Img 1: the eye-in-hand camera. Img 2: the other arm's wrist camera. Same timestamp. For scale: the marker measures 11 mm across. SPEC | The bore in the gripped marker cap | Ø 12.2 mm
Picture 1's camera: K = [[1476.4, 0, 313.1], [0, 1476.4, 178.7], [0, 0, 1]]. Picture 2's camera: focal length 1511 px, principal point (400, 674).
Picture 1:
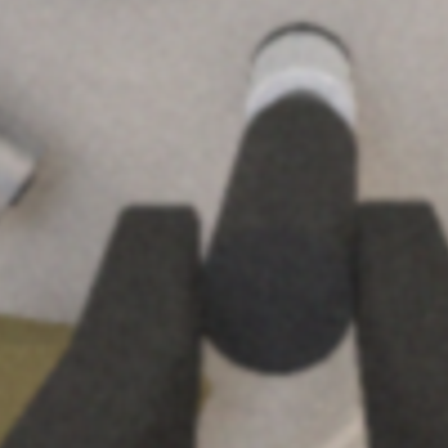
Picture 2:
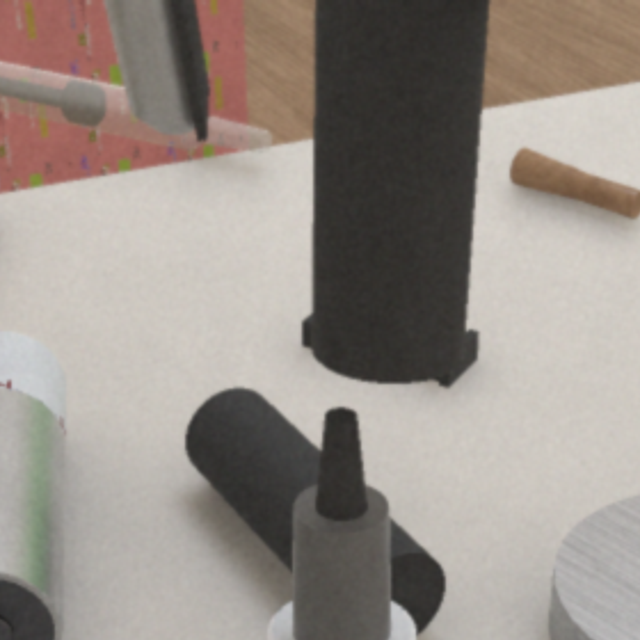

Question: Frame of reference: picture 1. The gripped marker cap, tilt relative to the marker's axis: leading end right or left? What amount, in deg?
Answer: 2 deg right
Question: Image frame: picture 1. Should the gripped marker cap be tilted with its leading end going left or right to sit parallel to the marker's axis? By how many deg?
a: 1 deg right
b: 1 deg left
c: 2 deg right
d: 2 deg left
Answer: d
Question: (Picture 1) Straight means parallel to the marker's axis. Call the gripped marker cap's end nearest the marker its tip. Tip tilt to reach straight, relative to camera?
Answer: 4° toward the camera.
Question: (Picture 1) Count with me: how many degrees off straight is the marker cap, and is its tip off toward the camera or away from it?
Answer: 4 degrees, away from the camera.
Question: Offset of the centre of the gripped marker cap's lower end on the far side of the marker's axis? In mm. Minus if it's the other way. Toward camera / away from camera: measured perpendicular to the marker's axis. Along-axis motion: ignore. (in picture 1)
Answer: -6.7
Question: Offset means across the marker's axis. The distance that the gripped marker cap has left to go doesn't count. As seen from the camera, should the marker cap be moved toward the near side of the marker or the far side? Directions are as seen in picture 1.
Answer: far
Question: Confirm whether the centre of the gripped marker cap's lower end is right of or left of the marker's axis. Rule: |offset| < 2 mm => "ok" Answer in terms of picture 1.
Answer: ok
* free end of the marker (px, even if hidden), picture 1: (299, 190)
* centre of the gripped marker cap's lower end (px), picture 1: (298, 153)
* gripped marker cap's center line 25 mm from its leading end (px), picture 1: (288, 216)
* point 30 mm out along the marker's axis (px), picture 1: (298, 289)
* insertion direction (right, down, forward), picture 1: [0.00, -0.37, 0.93]
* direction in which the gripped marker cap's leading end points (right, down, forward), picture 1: [0.04, -0.30, 0.95]
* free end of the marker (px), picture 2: (341, 415)
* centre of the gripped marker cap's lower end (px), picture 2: (387, 353)
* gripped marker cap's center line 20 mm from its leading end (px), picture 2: (396, 149)
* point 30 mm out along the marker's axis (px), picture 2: (340, 108)
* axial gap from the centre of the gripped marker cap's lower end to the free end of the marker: 4.2 mm
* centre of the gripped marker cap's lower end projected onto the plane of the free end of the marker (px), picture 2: (387, 391)
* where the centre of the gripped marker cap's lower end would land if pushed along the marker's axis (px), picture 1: (298, 142)
